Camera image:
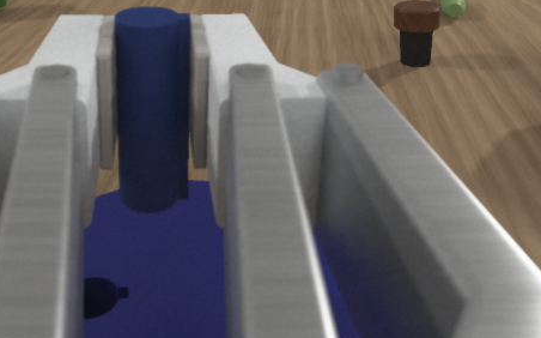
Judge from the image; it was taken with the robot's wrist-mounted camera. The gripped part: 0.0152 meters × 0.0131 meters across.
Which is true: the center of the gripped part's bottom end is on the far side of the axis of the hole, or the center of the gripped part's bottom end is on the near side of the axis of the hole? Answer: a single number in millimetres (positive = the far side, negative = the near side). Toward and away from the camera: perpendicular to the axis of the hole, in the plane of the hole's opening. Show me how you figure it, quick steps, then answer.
Tip at (148,195), hole at (90,297)
Gap along the axis ≈ 22.6 mm
Pushed straight in, it lands at (157,280)
Its miss has a component of 5.7 px to the far side
Scale that way ≈ 3.01 px/mm
Offset = 5.7 / 3.01 = 1.9 mm
=> 1.9

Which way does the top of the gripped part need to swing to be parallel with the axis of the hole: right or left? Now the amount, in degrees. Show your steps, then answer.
Tip at (148,195)
30 mm back along its center line: (147,69)
If it were straight, that would be at (135,68)
The difference has a component of 11.9 px right
At about 4.84 px/mm, that's 11.9 / 4.84 = 2.5 mm
Its top leans asin(2.5 / 30) = 5° that way, so its tip points left
=> 5 deg left

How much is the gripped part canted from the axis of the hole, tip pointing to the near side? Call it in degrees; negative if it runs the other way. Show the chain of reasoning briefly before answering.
Tip at (148,195)
30 mm back along its center line: (147,69)
If it were straight, that would be at (135,68)
The difference has a component of 2.4 px to the near side
At about 1.8 px/mm, that's 2.4 / 1.8 = 1.3 mm
Its top leans asin(1.3 / 30) = 2° that way, so its tip points to the far side
=> -2

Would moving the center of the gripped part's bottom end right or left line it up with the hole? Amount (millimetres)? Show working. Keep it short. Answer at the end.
Tip at (148,195), hole at (90,297)
Gap along the axis ≈ 22.6 mm
Pushed straight in, it lands at (157,280)
Its miss has a component of 69.6 px right
Scale that way ≈ 4.39 px/mm
Offset = 69.6 / 4.39 = 15.9 mm
=> 15.9 mm left

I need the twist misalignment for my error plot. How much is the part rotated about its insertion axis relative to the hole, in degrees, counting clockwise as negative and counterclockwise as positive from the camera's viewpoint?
-5°

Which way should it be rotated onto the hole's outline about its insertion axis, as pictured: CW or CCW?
CCW

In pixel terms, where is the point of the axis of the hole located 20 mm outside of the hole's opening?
(78,221)
